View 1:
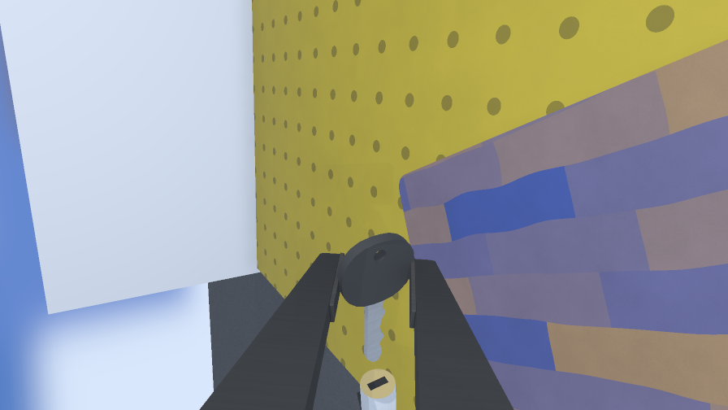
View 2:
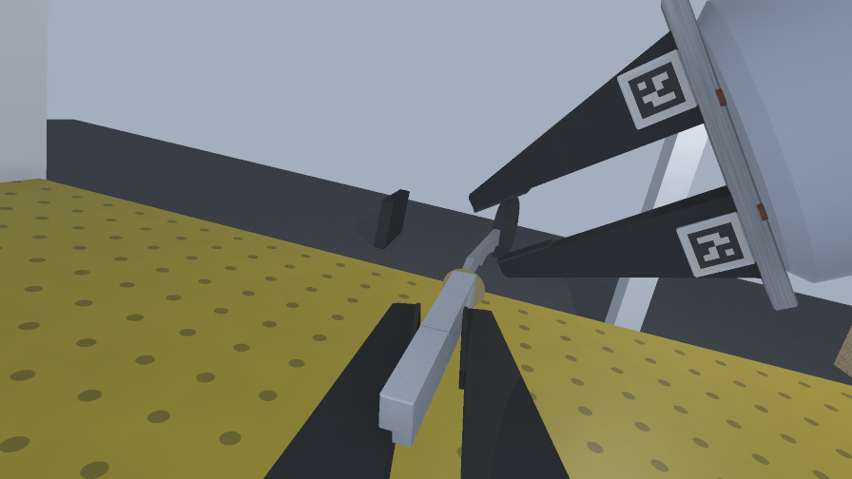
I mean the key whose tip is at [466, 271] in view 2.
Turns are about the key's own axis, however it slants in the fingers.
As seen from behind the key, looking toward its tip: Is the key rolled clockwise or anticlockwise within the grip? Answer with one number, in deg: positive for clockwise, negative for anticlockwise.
-31
